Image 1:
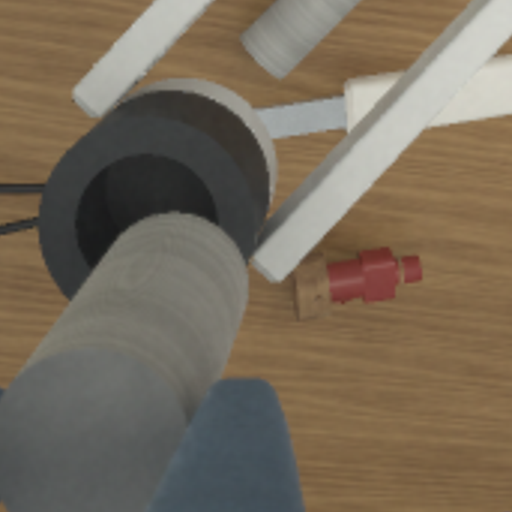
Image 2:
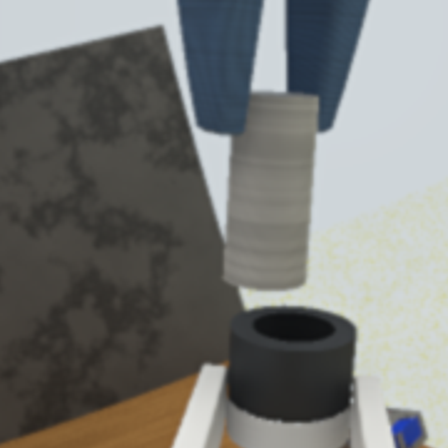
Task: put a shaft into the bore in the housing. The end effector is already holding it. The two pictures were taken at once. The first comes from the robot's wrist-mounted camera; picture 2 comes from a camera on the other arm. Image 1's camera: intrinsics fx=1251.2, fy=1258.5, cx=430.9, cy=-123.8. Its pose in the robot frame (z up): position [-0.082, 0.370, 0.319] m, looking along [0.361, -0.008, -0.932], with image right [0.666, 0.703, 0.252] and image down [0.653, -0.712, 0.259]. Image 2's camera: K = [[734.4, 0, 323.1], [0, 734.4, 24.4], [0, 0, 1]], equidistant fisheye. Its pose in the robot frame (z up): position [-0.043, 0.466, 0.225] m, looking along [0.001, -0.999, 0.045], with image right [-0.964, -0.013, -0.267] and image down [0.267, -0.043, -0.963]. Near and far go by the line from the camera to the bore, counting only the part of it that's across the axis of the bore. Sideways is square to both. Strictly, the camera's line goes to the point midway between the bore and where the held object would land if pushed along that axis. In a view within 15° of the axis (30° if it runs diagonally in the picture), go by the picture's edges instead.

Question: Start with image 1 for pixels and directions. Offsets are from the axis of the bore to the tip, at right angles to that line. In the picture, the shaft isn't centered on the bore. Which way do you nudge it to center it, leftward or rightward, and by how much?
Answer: Leftward, 7.0 mm
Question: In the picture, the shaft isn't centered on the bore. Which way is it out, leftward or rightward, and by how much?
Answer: Rightward, 7.0 mm
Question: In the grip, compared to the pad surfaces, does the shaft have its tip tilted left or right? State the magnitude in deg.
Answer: 0 deg
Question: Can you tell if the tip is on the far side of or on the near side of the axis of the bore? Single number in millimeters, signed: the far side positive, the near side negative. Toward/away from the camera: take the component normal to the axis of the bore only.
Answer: +0.6
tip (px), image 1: (174, 287)
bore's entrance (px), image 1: (146, 225)
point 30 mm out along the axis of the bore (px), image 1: (87, 311)
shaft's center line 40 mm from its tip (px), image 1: (90, 445)
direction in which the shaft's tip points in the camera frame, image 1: [-0.02, -0.03, 1.00]
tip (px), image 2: (264, 278)
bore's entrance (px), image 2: (293, 326)
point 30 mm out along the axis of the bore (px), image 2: (302, 197)
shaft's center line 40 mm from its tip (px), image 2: (276, 96)
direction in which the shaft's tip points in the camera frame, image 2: [-0.07, 1.00, -0.04]
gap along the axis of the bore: 11.3 mm
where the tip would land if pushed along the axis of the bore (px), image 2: (262, 325)
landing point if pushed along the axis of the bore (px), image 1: (190, 256)
